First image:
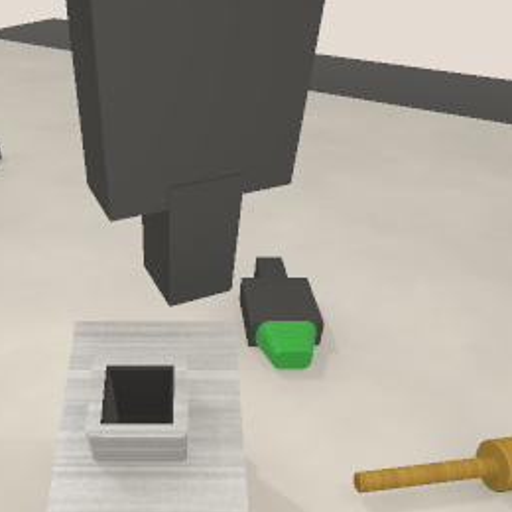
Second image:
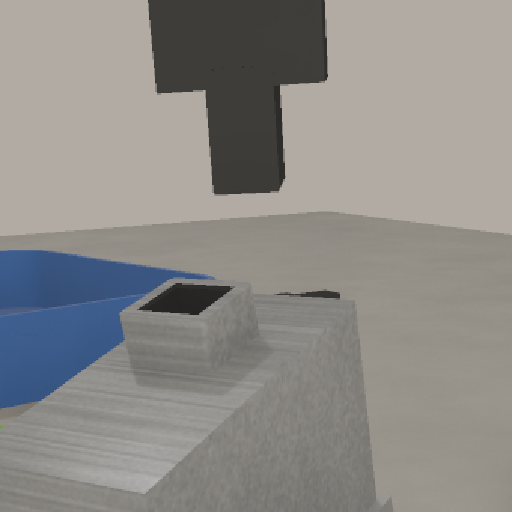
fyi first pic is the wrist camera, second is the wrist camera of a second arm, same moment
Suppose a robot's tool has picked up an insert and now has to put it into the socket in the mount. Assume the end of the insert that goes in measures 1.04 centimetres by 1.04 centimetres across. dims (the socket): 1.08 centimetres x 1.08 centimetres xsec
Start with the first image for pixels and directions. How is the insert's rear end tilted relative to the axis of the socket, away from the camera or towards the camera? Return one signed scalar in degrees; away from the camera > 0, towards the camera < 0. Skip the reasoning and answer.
+7
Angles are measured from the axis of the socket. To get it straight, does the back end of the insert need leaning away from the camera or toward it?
Toward the camera
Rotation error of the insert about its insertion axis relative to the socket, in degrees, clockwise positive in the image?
-23
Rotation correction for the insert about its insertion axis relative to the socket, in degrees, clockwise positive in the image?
+23
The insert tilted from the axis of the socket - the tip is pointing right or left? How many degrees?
left, 1°
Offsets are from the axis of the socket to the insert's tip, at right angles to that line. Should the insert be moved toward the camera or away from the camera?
toward the camera
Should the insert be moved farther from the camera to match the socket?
No
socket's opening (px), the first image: (138, 393)
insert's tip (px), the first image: (186, 280)
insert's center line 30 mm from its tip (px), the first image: (194, 70)
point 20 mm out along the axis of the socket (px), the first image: (129, 313)
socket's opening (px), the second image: (186, 298)
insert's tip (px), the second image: (250, 187)
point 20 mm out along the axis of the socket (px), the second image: (164, 178)
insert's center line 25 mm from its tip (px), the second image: (239, 25)
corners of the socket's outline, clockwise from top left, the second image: (140, 309), (176, 284), (230, 287), (196, 313)
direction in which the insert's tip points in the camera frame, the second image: [0.08, 0.94, 0.33]
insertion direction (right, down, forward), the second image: [0.16, 0.90, 0.41]
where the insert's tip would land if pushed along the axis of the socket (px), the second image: (262, 274)
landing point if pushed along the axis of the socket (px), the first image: (185, 340)
